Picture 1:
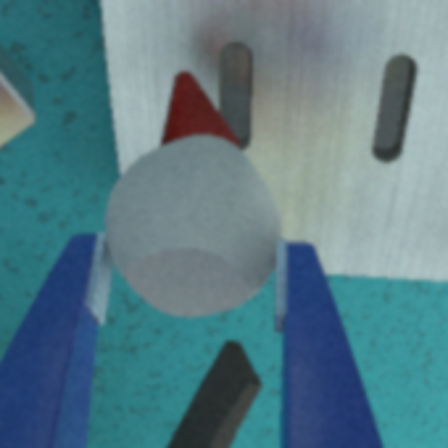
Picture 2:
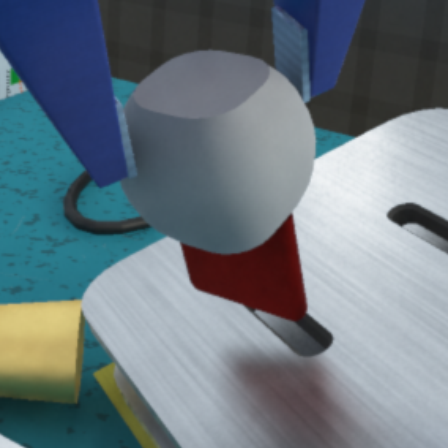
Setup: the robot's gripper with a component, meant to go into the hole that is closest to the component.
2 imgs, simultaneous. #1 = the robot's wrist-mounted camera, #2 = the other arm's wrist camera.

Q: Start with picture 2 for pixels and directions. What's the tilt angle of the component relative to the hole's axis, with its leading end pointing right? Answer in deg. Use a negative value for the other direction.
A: -6
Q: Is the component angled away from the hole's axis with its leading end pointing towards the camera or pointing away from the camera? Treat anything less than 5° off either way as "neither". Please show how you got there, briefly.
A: Leading end at (248, 298)
30 mm back along its center line: (221, 172)
If it were straight, that would be at (200, 165)
The difference has a component of 11.1 px towards the camera
At about 2.43 px/mm, that's 11.1 / 2.43 = 4.6 mm
Its back end leans asin(4.6 / 30) = 9° that way, so its leading end points away from the camera
So: Away
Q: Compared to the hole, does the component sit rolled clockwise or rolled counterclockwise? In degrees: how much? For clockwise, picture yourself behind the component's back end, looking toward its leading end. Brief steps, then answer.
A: Across its leading end, its midline runs from (196, 281) to (302, 316)
Matched to the hole, that would run from (218, 265) to (280, 334)
So it's rolled about 27° counterclockwise
So: Counterclockwise, 27°
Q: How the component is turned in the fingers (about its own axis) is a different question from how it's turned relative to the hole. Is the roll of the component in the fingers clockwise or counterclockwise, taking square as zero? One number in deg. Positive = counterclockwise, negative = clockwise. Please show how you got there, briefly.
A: Across its leading end, its midline runs from (196, 281) to (302, 316)
Square in the fingers, that would run from (218, 265) to (280, 334)
So it's rolled about 27° counterclockwise
So: 27
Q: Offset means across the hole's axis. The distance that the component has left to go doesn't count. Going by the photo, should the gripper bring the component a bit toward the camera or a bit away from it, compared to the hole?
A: A bit away from the camera, 0.8 mm.
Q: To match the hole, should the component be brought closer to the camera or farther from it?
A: Farther
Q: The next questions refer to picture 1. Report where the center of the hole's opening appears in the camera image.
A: (235, 99)
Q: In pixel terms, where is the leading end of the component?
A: (208, 111)
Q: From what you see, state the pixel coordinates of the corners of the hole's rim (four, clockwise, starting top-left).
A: (223, 46), (249, 47), (246, 148), (223, 147)
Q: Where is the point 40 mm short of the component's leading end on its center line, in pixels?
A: (191, 249)
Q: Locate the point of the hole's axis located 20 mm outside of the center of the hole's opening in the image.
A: (226, 143)
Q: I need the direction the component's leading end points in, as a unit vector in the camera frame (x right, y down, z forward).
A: [0.05, -0.77, 0.63]
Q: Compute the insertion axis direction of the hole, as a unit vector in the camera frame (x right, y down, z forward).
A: [0.10, -0.65, 0.76]
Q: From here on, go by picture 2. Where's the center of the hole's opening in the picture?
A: (284, 317)
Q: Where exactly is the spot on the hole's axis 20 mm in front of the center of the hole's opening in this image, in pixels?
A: (256, 235)
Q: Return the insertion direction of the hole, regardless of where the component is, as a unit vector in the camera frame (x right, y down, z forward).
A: [0.24, 0.83, 0.49]
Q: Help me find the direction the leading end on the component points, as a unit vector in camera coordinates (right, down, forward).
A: [0.11, 0.79, 0.61]
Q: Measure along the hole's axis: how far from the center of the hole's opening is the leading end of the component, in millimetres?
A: 7.8 mm
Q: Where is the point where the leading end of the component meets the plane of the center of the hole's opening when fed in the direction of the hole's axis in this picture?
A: (259, 329)
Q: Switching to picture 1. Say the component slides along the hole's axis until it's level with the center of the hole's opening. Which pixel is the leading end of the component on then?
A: (213, 95)
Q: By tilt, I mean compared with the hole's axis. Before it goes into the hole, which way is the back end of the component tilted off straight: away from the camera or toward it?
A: The back end is tilted 9° away from the camera.
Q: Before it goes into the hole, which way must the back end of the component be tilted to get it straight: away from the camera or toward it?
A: The back end must be tilted 9° toward the camera.
